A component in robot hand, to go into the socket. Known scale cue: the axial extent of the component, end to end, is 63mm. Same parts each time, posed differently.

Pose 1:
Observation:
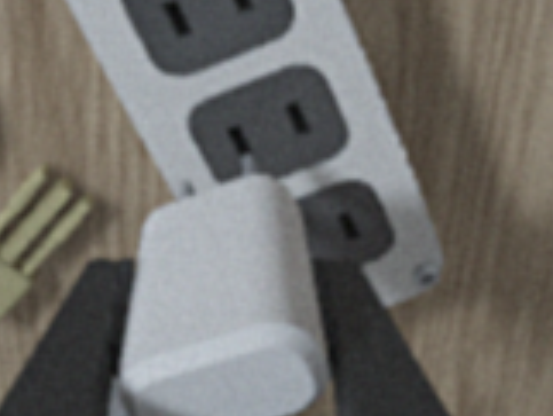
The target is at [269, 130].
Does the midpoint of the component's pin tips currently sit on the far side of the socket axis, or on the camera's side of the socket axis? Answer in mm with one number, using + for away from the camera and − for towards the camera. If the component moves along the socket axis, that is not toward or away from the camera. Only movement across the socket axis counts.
4.5

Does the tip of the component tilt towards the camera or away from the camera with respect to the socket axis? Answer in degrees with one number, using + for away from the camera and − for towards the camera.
6

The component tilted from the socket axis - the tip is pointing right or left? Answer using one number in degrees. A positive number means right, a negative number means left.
-1

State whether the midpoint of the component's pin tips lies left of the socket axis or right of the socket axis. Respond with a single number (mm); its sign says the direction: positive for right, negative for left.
-9.7

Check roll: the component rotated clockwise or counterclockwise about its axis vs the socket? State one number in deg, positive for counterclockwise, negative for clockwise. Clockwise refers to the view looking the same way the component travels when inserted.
-2

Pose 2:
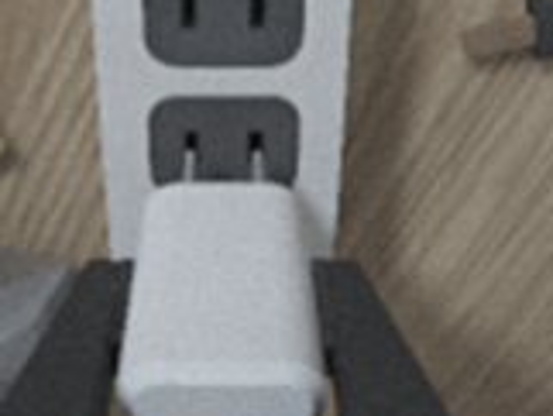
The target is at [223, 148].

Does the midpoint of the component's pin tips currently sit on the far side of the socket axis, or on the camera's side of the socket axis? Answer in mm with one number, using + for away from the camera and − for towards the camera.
0.0

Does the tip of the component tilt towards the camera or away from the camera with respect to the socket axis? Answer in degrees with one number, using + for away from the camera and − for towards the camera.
0

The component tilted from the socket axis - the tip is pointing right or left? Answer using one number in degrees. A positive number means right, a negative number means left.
0

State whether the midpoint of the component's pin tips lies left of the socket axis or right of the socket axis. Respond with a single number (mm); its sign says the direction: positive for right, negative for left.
0.0

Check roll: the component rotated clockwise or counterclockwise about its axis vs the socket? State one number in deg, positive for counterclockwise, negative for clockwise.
0

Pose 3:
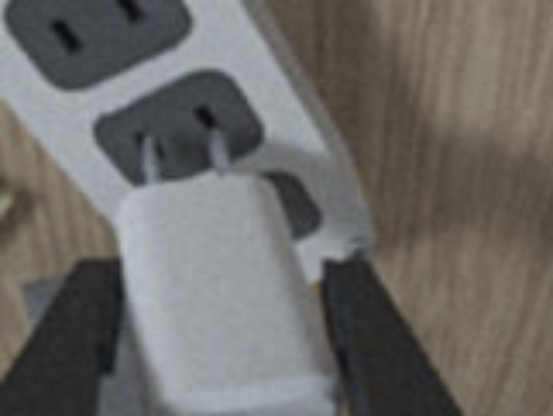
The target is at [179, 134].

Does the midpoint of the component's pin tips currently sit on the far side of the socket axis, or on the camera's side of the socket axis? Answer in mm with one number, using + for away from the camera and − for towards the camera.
-0.2

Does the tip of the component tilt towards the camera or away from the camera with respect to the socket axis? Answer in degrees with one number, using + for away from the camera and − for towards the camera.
2

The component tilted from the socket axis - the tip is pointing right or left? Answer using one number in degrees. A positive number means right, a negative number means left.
-5

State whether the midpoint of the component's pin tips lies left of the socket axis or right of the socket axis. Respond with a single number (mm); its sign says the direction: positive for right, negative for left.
0.3

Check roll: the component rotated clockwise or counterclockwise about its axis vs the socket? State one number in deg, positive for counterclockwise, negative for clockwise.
-27

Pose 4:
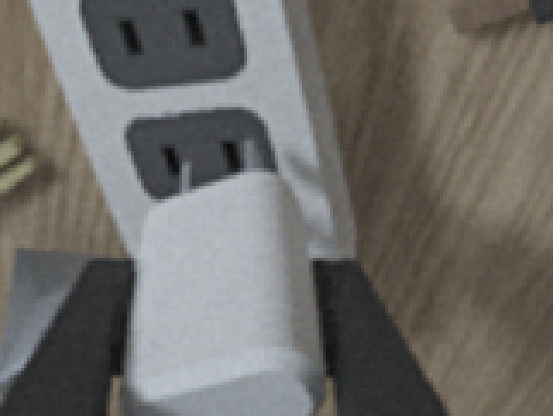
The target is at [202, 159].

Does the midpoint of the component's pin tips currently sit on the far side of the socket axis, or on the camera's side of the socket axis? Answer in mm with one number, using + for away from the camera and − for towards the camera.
-6.1

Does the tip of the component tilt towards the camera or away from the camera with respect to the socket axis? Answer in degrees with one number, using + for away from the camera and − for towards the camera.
9

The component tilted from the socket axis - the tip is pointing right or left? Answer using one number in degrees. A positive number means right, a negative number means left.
-8

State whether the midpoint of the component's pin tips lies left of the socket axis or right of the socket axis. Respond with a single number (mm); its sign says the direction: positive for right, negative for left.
4.3

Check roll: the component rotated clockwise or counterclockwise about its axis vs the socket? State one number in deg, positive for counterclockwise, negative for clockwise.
9
